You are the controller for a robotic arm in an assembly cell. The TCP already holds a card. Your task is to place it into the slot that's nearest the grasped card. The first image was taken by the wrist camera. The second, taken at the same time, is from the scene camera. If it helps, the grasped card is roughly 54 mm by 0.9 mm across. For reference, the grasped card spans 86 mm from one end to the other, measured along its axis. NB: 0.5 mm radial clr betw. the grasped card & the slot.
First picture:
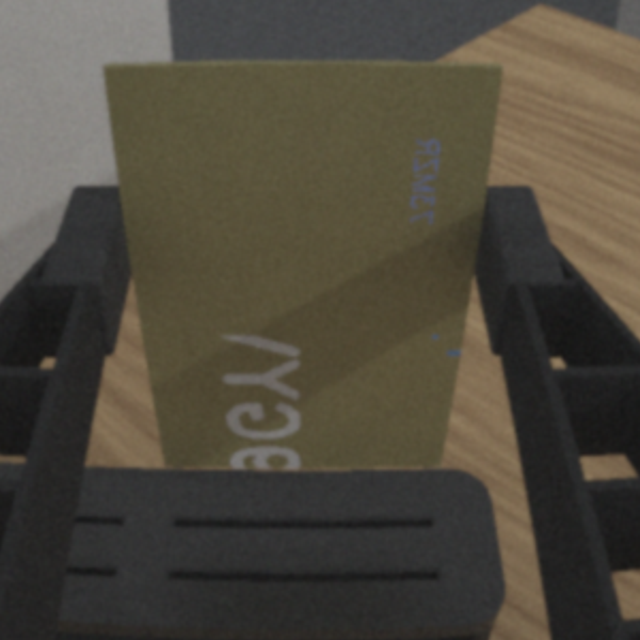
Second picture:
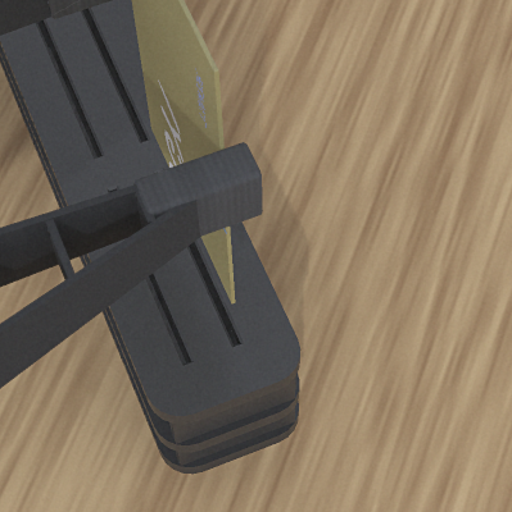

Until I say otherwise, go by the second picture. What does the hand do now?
It's lined up and straight, so guide it straight in.

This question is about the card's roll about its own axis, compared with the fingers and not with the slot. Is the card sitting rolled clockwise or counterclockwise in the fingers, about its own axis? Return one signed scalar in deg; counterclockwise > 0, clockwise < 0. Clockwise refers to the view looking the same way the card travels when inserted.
0
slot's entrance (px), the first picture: (302, 523)
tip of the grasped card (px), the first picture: (302, 466)
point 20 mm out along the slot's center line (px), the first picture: (302, 466)
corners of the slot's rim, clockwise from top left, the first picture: (176, 517), (429, 517), (429, 524), (175, 524)
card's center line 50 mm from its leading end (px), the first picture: (302, 269)
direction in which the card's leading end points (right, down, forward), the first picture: [0.00, 0.78, 0.62]
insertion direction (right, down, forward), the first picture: [0.00, 0.78, 0.62]
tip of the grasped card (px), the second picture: (192, 213)
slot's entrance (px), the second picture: (196, 254)
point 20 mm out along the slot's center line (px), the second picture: (192, 212)
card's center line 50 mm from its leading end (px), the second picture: (176, 84)
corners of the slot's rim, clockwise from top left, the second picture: (156, 174), (163, 172), (239, 339), (232, 342)
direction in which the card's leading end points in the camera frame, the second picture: [0.02, 0.42, 0.91]
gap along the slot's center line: 19.7 mm
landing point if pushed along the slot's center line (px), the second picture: (196, 254)
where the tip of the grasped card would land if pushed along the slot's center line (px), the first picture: (302, 523)
